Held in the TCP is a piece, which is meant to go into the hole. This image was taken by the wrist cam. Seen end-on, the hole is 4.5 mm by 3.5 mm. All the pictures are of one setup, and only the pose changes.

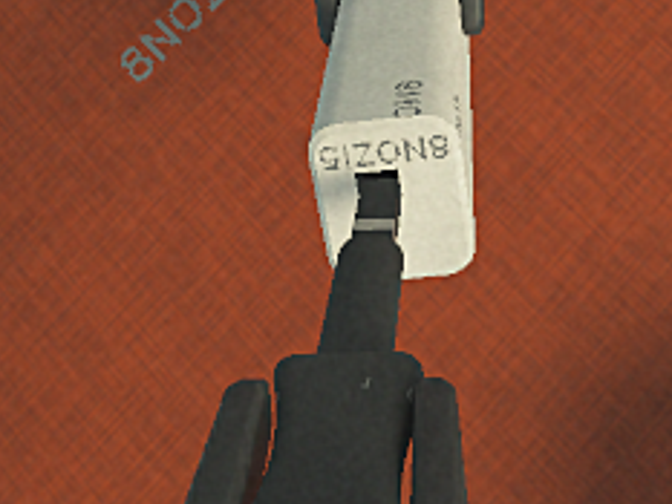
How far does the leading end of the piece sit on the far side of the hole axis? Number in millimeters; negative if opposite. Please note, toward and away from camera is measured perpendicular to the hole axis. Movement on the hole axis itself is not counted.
-2

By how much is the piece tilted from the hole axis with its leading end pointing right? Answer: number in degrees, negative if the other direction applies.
1.8

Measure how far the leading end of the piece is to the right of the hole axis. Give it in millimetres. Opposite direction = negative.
0
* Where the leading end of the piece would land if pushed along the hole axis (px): (384, 171)

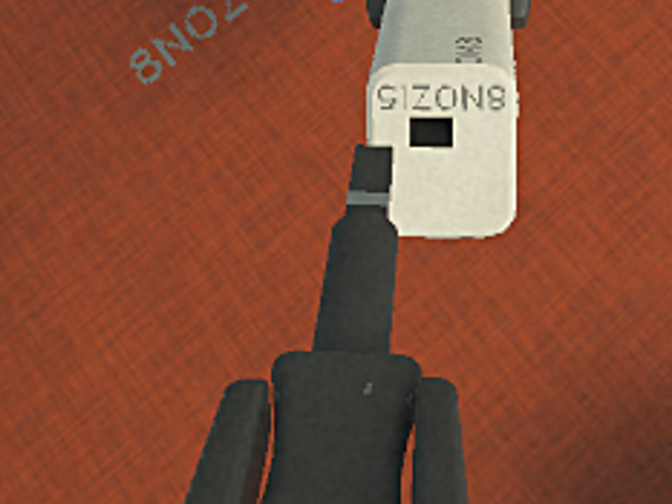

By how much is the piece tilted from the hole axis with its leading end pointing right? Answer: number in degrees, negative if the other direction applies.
-1.8

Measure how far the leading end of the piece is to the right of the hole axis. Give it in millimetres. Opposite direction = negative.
-6
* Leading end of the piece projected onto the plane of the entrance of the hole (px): (379, 129)

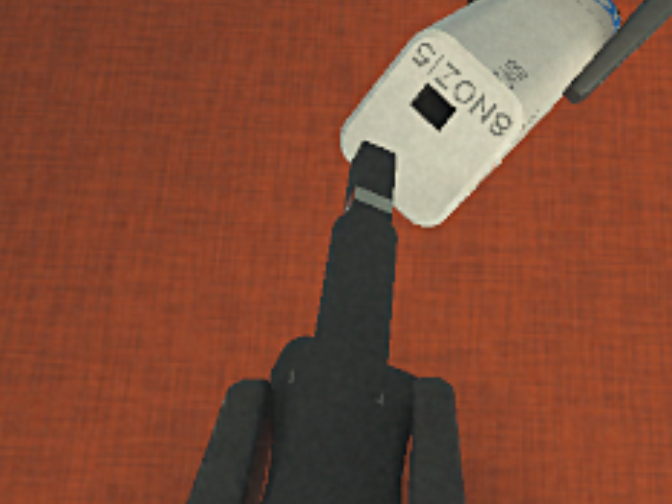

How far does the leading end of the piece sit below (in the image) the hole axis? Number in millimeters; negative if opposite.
1

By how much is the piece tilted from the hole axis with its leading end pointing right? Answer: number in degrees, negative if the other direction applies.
-19.4

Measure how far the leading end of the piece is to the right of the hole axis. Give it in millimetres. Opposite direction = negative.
-1
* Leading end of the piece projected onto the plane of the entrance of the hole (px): (423, 117)

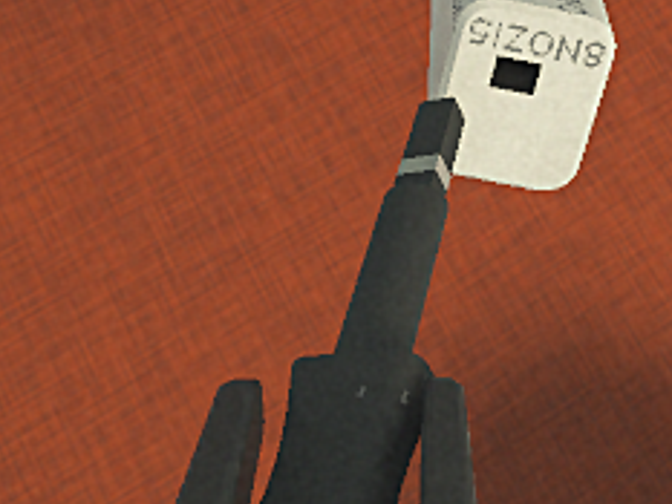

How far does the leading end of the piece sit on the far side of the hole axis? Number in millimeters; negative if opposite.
2

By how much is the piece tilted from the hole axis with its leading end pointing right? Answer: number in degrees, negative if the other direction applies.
11.5

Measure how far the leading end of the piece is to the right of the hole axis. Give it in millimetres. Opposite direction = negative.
-7
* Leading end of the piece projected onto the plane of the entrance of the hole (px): (443, 99)

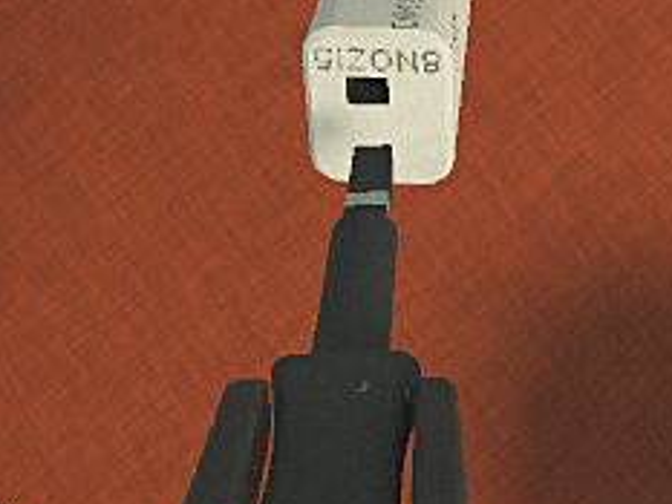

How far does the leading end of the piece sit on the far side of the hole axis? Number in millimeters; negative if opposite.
2

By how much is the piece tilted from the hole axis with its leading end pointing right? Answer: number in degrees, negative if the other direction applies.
-2.9

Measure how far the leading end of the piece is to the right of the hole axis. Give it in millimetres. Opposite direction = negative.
2
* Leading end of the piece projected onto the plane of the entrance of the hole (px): (384, 107)

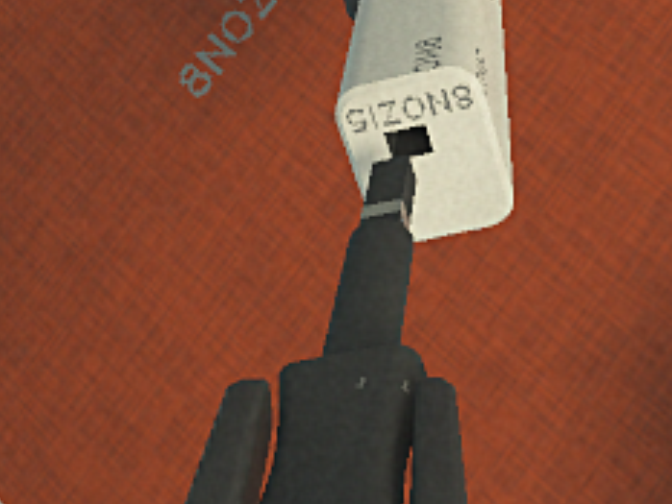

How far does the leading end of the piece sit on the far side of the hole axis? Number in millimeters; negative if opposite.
0

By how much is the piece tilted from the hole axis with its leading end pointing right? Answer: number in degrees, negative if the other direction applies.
2.4

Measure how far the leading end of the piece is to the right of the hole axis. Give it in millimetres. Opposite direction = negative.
-1
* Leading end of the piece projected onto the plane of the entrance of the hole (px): (398, 139)

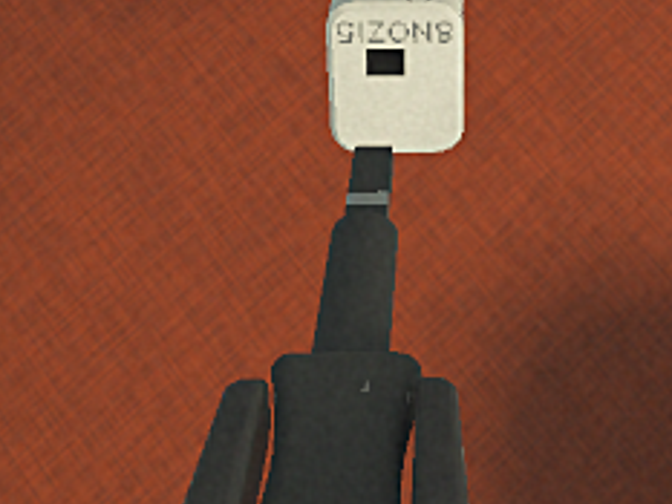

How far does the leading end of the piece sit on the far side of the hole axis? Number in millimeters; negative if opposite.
0

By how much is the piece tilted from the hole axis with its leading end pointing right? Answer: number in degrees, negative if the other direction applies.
0.0

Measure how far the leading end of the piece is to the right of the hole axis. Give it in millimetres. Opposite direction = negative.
0
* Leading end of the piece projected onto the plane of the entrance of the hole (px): (385, 62)

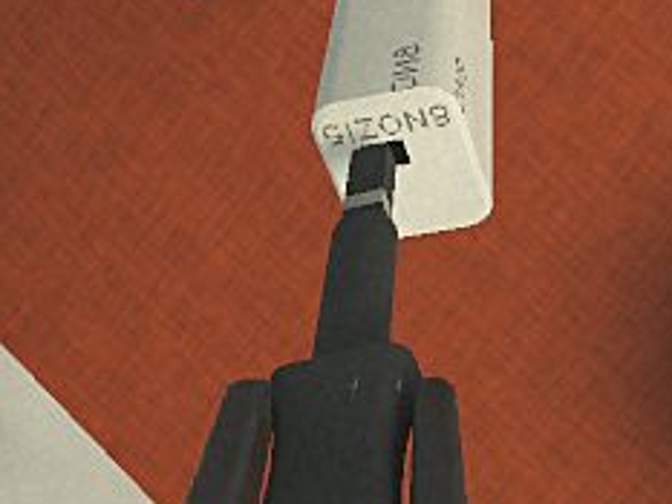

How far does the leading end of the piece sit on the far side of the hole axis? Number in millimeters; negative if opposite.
-3

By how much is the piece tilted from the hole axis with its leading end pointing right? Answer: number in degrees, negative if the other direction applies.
-0.3

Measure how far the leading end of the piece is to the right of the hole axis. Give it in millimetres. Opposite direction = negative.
-1
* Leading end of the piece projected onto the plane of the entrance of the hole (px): (377, 132)
